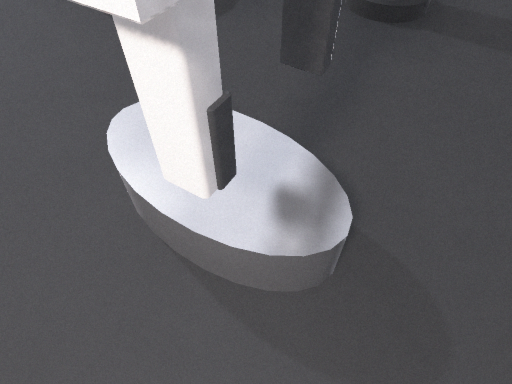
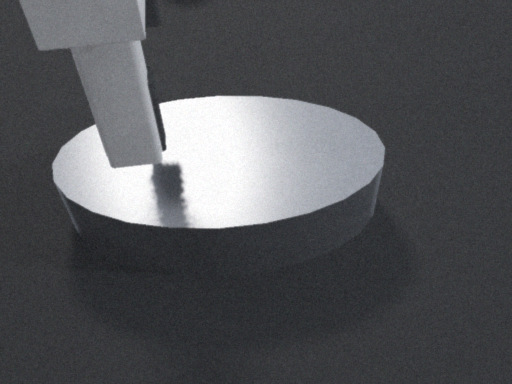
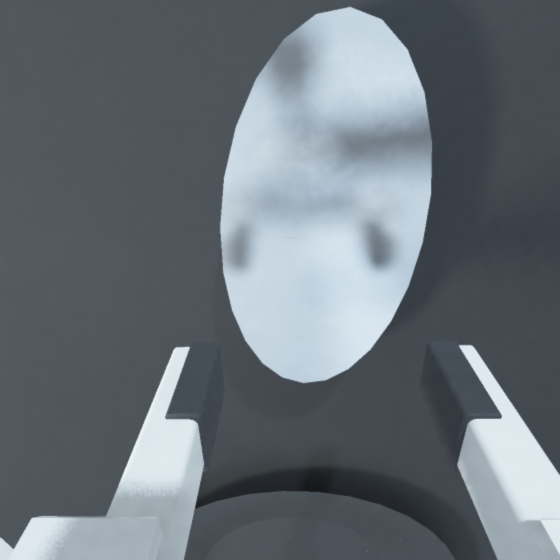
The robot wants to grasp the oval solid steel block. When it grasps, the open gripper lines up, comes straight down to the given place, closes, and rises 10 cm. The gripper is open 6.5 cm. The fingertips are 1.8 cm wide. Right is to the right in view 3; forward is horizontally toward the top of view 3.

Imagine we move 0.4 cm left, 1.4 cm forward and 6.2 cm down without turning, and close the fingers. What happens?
A finger hits the oval solid steel block on the way in.

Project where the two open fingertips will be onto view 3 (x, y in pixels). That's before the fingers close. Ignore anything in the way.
(231, 254) and (377, 252)

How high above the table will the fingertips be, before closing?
2.2 cm
